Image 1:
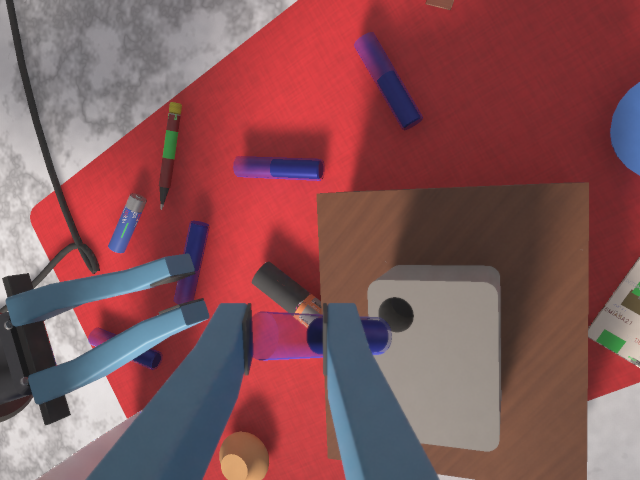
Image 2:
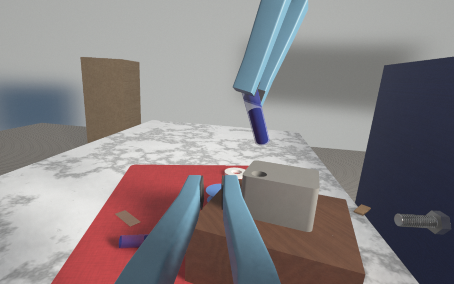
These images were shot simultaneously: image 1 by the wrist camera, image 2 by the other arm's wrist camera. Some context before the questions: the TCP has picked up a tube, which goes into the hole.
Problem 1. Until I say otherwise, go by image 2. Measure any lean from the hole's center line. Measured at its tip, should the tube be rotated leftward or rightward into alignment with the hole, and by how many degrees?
Leftward, 17°

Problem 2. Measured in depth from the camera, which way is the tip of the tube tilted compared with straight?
Away from the camera

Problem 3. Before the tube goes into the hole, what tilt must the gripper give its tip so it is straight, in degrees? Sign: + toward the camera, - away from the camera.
+18°

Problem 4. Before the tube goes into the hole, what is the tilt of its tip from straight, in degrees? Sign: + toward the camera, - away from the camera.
-18°
